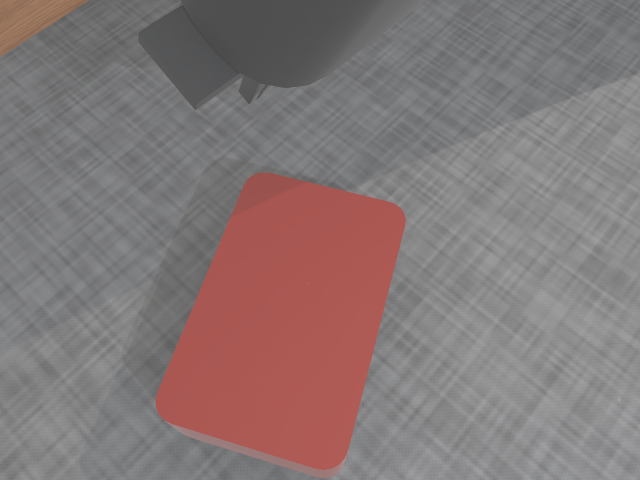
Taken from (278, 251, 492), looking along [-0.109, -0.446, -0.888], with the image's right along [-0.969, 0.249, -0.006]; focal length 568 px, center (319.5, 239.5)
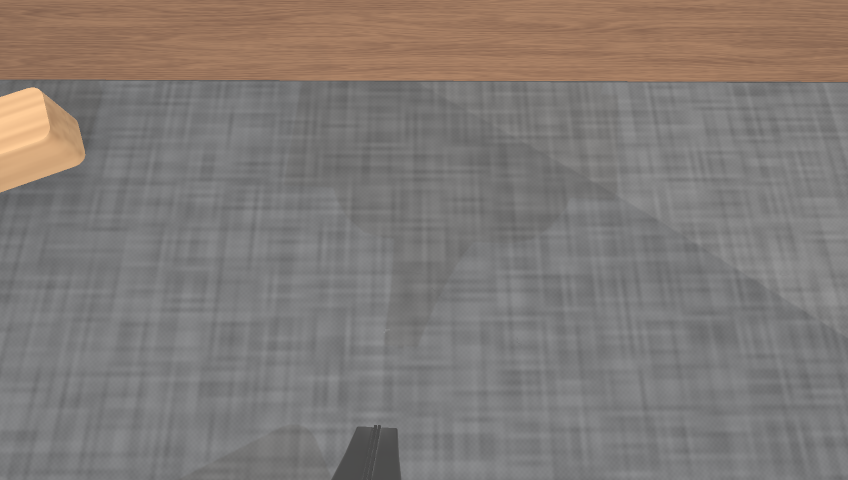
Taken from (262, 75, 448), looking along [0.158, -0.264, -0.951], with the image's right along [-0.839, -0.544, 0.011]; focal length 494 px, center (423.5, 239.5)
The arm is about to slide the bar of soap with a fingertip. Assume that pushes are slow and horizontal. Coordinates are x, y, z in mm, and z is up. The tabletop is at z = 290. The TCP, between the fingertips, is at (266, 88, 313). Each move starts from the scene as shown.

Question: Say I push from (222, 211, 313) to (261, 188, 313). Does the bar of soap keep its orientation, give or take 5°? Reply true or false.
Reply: true

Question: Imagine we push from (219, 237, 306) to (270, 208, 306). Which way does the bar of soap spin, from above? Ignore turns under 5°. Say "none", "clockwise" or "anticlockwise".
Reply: clockwise

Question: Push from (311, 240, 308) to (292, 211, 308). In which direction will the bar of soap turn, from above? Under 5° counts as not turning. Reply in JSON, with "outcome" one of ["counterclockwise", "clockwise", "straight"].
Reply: {"outcome": "straight"}
